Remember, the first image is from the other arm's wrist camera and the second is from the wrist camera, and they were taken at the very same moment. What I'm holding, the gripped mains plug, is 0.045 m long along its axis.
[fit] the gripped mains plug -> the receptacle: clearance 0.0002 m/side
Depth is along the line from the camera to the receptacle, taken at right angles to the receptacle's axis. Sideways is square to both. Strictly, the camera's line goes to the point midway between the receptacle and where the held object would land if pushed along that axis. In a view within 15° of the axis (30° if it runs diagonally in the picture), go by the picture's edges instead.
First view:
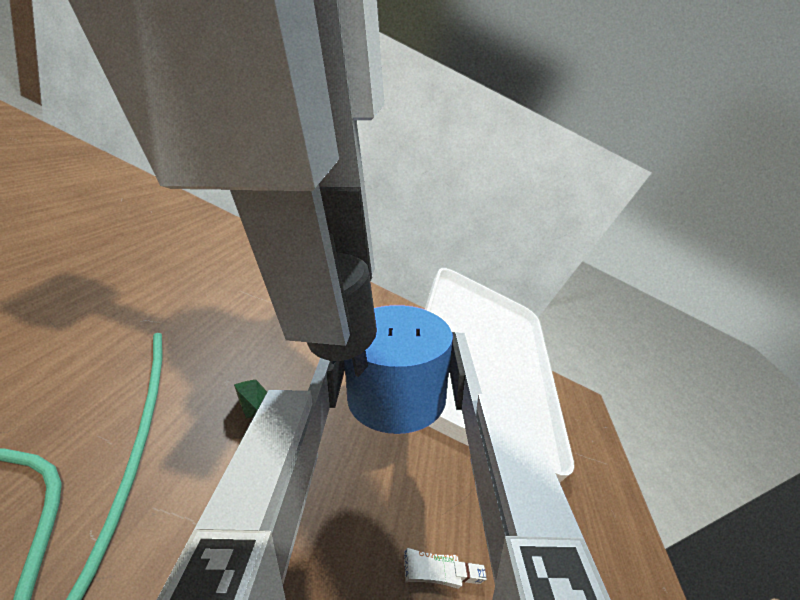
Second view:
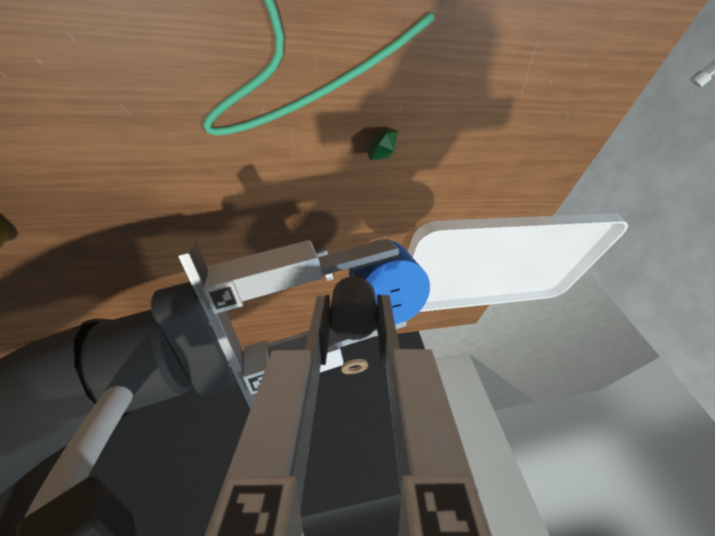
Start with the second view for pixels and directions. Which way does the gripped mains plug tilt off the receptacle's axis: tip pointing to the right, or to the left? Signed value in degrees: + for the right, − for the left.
10
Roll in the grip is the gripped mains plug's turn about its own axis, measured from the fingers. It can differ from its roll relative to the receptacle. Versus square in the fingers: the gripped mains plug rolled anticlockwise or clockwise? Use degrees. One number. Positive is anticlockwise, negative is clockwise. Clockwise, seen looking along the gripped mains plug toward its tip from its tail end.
-23
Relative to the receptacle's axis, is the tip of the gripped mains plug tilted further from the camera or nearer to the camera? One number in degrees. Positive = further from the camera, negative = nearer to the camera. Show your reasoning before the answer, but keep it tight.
Tip at (354, 282)
30 mm back along its center line: (353, 306)
If it were straight, that would be at (365, 307)
The difference has a component of 5.2 px nearer to the camera
At about 1.47 px/mm, that's 5.2 / 1.47 = 3.5 mm
Its tail end leans asin(3.5 / 30) = 7° that way, so its tip points further from the camera
Final answer: 7
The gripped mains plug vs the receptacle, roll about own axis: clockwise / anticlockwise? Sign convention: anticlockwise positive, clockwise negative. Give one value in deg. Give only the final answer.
-32
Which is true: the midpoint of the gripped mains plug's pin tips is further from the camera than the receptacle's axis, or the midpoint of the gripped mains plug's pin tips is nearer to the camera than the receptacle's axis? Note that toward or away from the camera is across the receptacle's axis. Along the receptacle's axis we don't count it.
nearer
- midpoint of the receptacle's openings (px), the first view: (404, 332)
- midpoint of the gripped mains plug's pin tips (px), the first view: (349, 365)
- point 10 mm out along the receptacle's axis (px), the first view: (404, 313)
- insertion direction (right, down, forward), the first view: [-0.01, 0.88, 0.47]
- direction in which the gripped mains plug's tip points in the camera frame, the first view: [0.06, 0.76, 0.64]
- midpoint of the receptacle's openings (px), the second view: (396, 298)
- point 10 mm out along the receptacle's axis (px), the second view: (400, 306)
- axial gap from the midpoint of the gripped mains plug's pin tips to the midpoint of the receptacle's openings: 1.4 mm
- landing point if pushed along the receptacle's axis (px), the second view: (353, 280)
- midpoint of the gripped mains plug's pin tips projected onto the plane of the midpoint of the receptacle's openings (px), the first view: (349, 367)
